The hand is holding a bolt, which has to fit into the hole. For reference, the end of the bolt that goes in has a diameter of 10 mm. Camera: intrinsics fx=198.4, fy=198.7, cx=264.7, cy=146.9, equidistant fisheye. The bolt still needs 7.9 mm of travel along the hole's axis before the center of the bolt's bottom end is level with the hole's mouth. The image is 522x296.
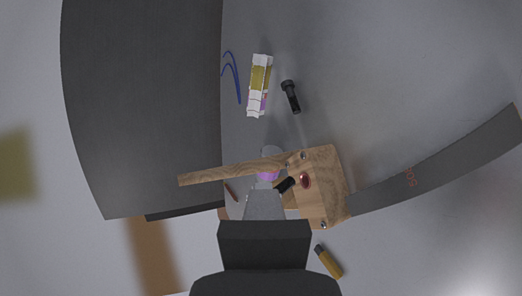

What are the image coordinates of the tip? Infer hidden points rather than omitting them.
(292, 180)
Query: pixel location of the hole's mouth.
(304, 181)
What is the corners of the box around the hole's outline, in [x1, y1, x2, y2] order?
[300, 175, 308, 187]
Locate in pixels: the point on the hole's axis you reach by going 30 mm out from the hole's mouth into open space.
(274, 189)
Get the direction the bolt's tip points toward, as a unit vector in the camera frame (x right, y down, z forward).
[0.74, -0.45, 0.49]
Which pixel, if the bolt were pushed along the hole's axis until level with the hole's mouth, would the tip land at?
(299, 178)
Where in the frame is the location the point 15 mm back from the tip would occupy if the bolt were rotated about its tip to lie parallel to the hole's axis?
(277, 184)
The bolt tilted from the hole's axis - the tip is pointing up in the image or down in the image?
Up
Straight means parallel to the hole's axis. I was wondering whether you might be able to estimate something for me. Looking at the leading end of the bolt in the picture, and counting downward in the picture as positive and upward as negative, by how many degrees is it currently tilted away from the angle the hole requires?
-20°
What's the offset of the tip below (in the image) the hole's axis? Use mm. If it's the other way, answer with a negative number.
-4
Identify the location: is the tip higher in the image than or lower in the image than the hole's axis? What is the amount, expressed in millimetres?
Higher, 4 mm
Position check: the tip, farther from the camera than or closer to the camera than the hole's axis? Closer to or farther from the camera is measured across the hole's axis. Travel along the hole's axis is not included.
Farther
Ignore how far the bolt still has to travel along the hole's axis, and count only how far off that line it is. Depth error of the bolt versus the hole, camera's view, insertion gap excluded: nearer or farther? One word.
farther
